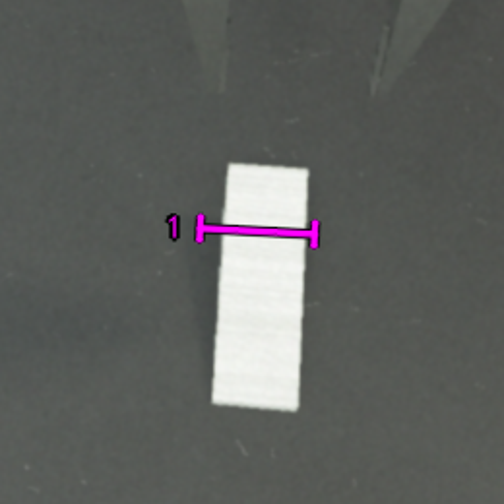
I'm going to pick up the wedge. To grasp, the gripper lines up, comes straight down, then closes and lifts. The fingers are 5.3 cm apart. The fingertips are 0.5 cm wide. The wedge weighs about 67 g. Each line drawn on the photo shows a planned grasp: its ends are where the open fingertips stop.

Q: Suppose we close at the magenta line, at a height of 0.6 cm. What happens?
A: It's held firmly, and lifts cleanly.
